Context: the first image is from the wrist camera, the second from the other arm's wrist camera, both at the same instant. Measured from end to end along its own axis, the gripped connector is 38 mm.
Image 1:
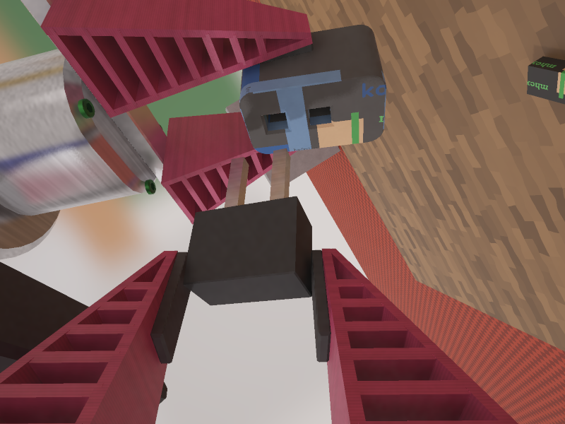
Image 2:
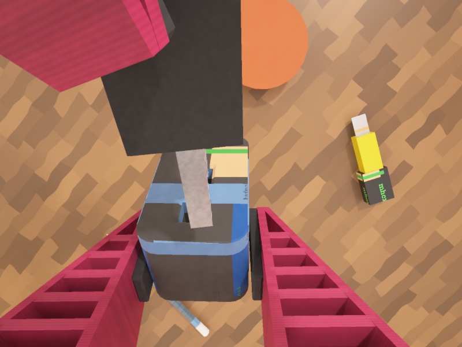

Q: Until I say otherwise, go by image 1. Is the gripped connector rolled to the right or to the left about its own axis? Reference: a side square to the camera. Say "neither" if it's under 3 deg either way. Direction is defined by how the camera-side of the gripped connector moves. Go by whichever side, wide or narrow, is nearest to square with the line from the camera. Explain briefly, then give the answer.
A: Across its tip, its midline runs from [234, 163] to [288, 152]
Square to the camera, that would run from [231, 155] to [289, 161]
So it's rolled about 25° to the left
Final answer: Left
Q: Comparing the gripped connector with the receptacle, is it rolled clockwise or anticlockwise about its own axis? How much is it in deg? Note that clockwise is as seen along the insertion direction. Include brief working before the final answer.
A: Across its tip, its midline runs from [234, 163] to [288, 152]
Matched to the receptacle, that would run from [232, 160] to [289, 155]
So it's rolled about 9° anticlockwise
Final answer: Anticlockwise, 9 deg
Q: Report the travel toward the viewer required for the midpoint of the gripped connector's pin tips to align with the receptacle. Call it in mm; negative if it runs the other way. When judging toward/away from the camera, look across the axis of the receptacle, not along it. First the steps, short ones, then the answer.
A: Image 1: tip at [260, 158], receptacle at [298, 120]
Image 2: tip at [200, 193], receptacle at [196, 190]
Let g be the gap along the axis, d the offset away from image 1's camera, and s the offset to the right in image 1
s ≈ -10.0 mm
In image 1 it looks 9.2 mm out along the axis: 0.68 g + 0.73 d + 0.05 s = 9.2
In image 2 it looks -0.6 mm out along the axis: 0.74 g - 0.26 d + 0.62 s = -0.6
Solving: g = 9.2 mm, d = 4.7 mm
Final answer: 4.7
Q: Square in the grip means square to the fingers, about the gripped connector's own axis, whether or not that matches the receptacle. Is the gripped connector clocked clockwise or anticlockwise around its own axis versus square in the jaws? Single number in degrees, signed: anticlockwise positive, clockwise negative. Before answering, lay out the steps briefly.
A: Across its tip, its midline runs from [234, 163] to [288, 152]
Square in the fingers, that would run from [231, 157] to [289, 158]
So it's rolled about 17° anticlockwise
Final answer: 17
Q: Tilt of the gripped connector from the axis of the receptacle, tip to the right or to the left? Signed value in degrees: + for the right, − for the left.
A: 3
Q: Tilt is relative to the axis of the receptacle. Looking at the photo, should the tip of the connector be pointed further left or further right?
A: It should be pointed further left.
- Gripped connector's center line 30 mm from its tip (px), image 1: [251, 258]
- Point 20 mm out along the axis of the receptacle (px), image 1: [300, 178]
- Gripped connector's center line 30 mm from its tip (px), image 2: [173, 17]
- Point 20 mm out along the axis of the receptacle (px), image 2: [186, 112]
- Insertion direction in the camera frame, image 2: [0.03, 0.77, 0.64]
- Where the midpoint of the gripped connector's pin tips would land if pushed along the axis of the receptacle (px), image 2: [204, 227]
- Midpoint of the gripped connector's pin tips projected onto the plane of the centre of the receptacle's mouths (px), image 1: [261, 133]
